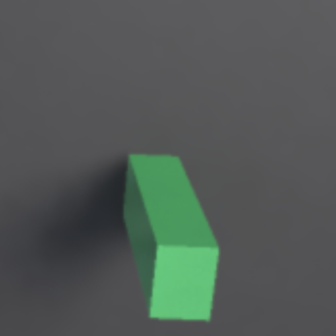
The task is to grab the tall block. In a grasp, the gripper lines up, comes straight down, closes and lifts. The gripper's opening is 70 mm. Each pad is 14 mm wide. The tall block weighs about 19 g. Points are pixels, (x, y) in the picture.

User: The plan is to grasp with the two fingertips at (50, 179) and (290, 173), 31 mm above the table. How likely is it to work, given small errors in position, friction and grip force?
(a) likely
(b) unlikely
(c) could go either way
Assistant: c
